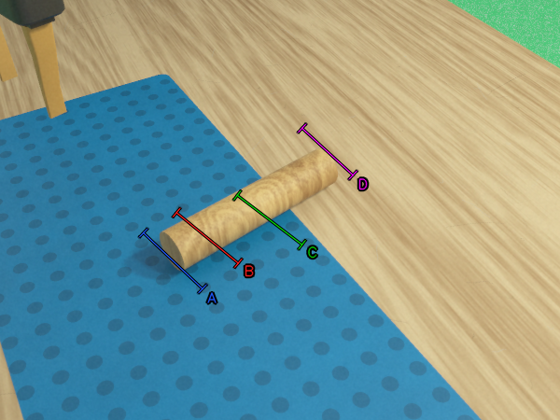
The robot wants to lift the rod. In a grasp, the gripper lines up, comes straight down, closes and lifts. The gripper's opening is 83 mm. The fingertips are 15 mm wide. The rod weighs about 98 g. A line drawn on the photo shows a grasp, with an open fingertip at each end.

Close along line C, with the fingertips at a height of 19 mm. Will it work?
Yes.
